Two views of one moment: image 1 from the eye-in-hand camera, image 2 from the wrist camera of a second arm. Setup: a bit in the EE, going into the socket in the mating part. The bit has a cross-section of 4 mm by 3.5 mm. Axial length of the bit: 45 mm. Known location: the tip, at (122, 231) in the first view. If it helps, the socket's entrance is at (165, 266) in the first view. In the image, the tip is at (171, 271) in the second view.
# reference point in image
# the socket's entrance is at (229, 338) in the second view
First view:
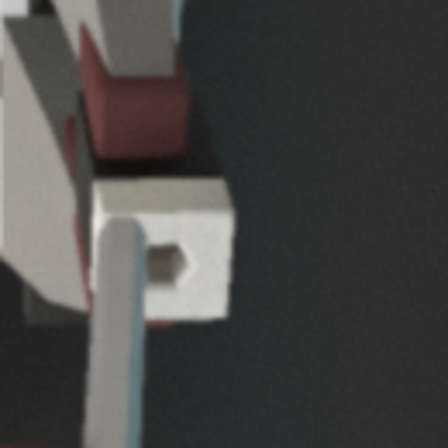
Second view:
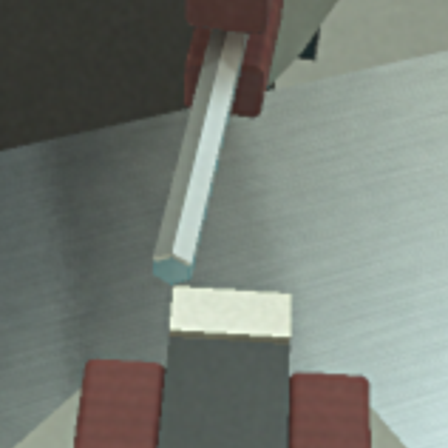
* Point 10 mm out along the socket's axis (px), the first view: (180, 328)
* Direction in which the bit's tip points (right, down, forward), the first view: [0.00, -0.67, 0.74]
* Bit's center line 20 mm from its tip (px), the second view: (207, 124)
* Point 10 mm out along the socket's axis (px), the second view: (233, 269)
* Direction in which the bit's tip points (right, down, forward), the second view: [-0.14, 0.77, -0.63]
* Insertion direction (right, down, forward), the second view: [-0.02, 0.69, -0.73]
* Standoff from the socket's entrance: 3.8 mm
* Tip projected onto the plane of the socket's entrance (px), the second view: (168, 297)
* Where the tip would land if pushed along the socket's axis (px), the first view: (117, 209)

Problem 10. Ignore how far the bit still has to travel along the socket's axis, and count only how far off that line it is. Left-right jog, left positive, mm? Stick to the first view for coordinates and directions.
-2.8 mm

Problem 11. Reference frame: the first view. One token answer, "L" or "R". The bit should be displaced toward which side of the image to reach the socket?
R

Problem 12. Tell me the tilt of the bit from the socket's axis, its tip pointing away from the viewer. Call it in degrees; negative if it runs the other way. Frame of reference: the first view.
-4

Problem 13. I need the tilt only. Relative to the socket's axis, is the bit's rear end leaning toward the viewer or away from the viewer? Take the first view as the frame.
Away

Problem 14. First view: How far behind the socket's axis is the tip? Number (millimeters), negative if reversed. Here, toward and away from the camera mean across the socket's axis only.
-6.4

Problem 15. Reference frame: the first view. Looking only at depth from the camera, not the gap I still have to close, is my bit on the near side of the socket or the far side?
It's on the near side.

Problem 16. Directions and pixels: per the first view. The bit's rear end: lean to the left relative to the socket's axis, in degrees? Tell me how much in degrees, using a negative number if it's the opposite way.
9

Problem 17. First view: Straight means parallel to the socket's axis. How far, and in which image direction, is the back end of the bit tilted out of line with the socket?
9° to the left

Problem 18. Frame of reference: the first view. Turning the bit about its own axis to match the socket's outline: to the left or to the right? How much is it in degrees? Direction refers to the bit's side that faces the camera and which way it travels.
0 degrees

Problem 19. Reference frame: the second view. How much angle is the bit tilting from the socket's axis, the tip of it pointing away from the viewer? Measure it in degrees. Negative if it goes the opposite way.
8
